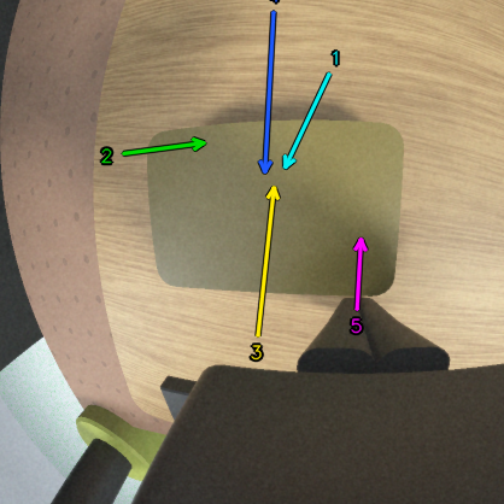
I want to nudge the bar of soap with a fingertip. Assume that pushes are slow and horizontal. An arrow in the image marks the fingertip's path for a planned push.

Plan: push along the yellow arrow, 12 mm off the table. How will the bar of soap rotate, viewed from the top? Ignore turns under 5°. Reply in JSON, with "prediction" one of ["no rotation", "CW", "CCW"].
{"prediction": "no rotation"}

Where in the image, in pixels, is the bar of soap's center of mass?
(270, 205)

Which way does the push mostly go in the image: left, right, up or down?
up

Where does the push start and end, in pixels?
From (258, 335) to (274, 188)
